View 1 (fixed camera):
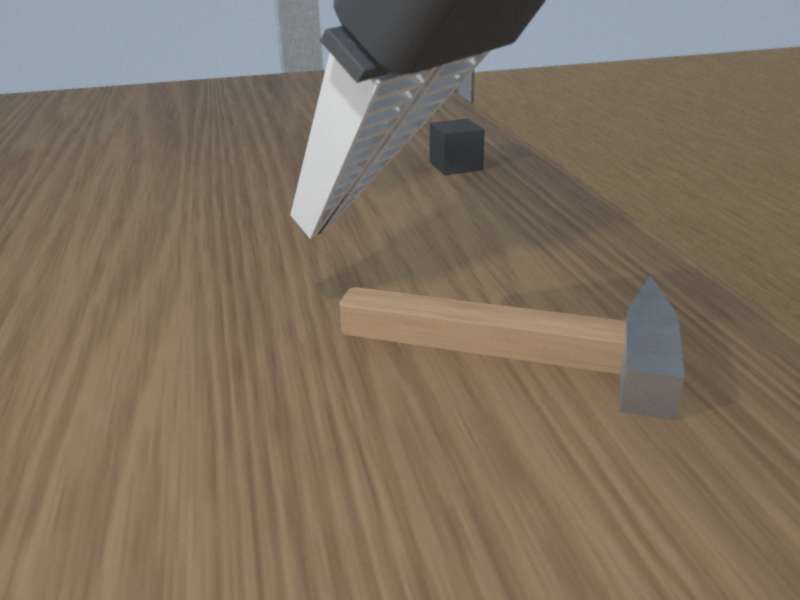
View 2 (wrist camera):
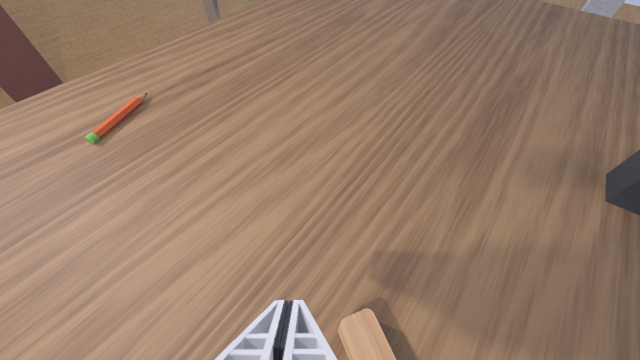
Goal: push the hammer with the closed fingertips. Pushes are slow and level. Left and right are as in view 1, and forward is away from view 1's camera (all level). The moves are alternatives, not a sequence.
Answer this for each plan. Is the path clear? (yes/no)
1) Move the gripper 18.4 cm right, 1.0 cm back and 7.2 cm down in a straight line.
no
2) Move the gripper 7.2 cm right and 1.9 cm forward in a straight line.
yes
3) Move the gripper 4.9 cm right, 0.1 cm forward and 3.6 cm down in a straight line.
yes
